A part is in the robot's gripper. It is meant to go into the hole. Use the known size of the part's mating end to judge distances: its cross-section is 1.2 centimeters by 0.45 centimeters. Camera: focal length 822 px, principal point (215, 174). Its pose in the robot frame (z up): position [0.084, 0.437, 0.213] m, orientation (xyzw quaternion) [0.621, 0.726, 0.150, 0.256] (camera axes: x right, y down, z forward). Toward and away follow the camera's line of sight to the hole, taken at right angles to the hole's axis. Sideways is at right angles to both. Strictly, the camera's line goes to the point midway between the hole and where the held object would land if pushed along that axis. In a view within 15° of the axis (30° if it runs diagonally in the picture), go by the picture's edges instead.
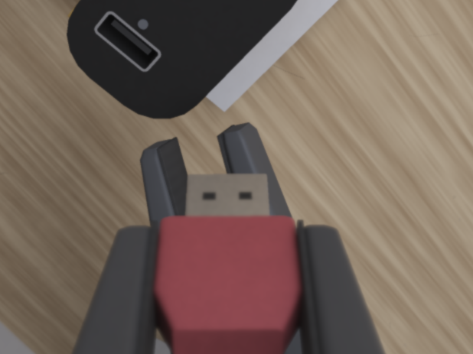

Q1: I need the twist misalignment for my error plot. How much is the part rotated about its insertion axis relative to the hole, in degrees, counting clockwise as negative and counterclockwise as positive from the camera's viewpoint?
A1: 39.9°

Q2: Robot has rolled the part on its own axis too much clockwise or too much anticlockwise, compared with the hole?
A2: anticlockwise

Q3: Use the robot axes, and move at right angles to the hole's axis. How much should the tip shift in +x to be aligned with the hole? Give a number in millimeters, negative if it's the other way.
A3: 0.9

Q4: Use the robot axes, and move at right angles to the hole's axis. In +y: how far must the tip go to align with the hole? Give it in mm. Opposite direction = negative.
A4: -28.3

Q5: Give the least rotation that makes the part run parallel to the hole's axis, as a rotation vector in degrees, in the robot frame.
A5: [10, -2, 0]

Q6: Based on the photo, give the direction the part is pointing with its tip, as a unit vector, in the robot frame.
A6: [-0.04, -0.18, -0.98]

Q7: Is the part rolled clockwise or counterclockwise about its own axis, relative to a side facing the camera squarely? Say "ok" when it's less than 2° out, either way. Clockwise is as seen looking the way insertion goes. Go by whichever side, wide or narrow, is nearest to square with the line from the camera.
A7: ok

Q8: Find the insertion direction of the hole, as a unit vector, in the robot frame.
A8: [0.00, 0.00, -1.00]

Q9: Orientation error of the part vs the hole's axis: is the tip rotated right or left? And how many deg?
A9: left, 10.5°

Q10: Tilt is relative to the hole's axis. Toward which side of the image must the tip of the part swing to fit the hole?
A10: Right

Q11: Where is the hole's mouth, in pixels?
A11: (127, 41)

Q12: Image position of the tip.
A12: (227, 184)

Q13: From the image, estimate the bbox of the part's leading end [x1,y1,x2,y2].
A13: [187, 172, 266, 196]

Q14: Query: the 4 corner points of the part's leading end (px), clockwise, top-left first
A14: (187, 173), (266, 172), (266, 196), (188, 196)

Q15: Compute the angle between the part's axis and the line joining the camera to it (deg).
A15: 36.8°

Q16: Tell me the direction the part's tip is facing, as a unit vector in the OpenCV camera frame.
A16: [0.01, -0.59, 0.81]

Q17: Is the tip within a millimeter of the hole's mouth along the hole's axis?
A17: no

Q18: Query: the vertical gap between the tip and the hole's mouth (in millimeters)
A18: 44.7 mm

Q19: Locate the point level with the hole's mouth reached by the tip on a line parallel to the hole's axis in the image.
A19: (266, 61)

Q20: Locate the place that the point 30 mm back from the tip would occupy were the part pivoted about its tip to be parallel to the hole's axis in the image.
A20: (184, 317)

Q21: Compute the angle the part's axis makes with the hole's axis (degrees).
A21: 10.6°
